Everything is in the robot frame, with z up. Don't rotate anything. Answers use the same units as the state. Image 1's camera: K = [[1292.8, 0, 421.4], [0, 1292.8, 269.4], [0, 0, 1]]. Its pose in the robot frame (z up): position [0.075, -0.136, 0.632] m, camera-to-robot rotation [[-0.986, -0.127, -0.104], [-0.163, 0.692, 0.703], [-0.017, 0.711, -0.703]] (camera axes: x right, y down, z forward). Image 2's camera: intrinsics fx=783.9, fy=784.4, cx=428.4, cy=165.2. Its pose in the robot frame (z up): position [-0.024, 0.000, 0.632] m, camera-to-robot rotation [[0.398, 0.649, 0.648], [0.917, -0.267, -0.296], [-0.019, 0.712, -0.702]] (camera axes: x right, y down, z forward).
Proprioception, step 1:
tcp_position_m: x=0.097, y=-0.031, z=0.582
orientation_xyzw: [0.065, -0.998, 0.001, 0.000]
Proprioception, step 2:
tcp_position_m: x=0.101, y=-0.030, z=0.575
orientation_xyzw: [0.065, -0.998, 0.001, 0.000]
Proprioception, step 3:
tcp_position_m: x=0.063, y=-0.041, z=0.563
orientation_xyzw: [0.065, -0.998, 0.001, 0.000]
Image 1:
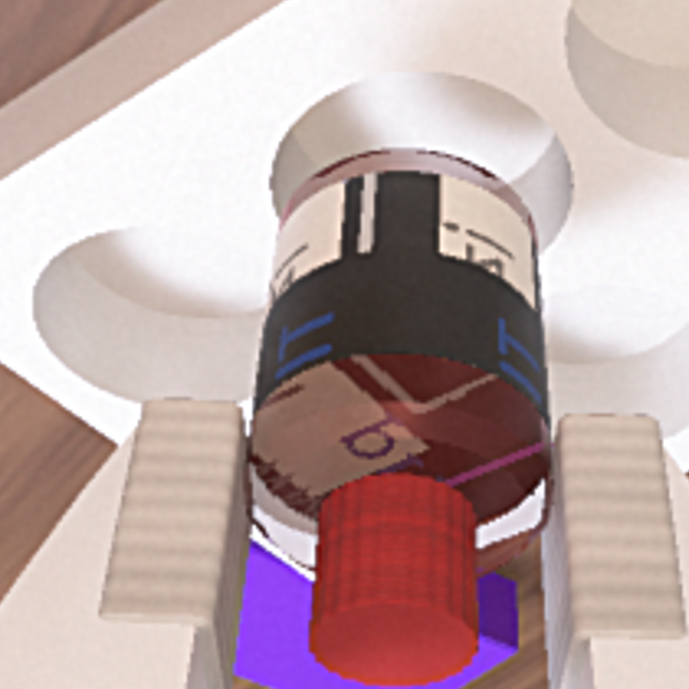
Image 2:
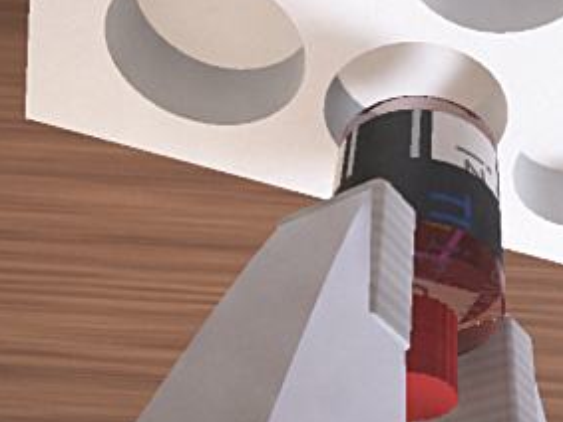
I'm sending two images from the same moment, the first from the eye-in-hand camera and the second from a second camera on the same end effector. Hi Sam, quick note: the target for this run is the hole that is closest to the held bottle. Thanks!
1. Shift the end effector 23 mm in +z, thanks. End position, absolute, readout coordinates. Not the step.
x=0.063, y=-0.041, z=0.586
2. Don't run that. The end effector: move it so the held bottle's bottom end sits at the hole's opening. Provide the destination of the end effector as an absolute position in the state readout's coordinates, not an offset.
x=0.062, y=-0.041, z=0.556
